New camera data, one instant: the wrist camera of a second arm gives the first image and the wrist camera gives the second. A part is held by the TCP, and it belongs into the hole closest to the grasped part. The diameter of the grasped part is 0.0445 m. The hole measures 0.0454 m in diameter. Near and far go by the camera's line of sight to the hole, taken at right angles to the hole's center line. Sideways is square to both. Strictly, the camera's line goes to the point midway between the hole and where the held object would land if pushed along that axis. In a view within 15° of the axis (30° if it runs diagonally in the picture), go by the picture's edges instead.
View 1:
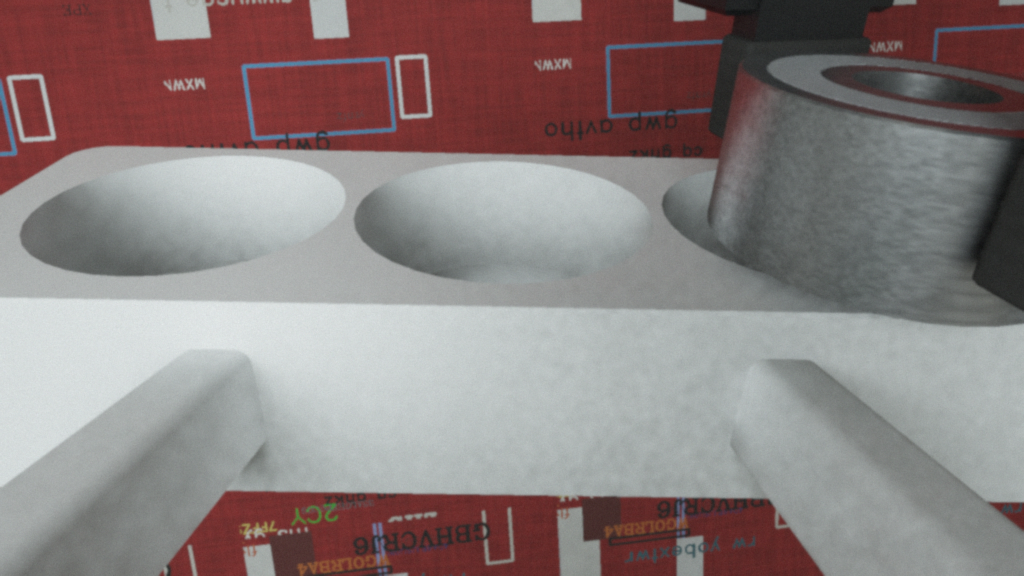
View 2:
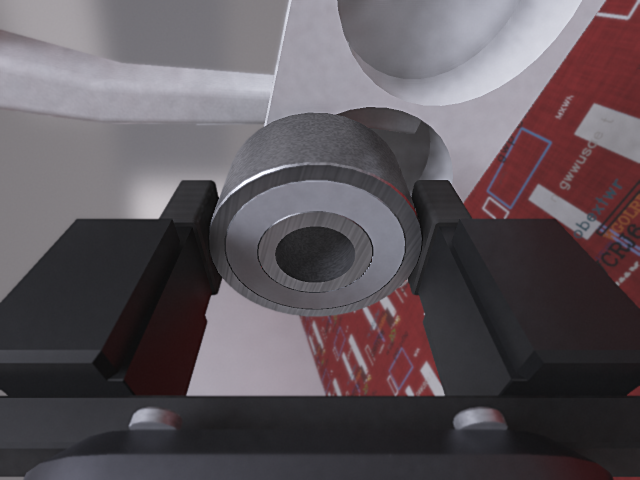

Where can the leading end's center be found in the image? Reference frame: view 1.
[871, 240]

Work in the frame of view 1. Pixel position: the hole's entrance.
[810, 217]

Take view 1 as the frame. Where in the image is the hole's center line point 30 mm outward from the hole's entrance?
[862, 11]

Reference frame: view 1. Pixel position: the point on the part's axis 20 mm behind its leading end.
[922, 94]

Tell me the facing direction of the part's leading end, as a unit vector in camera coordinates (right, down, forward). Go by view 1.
[-0.06, 0.87, 0.49]

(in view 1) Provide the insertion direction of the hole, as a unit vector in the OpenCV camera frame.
[-0.02, 0.87, 0.50]

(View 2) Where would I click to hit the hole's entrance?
[363, 194]

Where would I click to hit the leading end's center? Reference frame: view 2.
[314, 198]

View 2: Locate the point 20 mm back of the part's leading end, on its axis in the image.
[315, 253]

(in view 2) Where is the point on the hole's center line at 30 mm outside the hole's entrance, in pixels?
[382, 278]

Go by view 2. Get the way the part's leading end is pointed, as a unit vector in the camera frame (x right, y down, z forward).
[0.00, -0.68, 0.74]

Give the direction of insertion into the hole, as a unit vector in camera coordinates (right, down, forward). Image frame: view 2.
[0.00, -0.65, 0.76]

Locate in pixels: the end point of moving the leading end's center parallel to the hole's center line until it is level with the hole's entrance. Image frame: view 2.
[314, 193]

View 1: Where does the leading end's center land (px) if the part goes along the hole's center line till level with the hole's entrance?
[866, 254]

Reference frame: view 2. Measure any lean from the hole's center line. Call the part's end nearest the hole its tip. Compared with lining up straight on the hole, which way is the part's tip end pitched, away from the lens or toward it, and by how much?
Toward the lens, 2.4°

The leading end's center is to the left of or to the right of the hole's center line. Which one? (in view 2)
left

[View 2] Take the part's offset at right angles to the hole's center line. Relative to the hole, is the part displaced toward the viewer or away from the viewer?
Toward the viewer

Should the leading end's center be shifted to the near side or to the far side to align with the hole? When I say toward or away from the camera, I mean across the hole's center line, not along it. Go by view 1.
far side

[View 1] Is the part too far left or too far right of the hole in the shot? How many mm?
Right, 8.7 mm

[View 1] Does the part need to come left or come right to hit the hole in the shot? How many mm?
Left, 8.7 mm
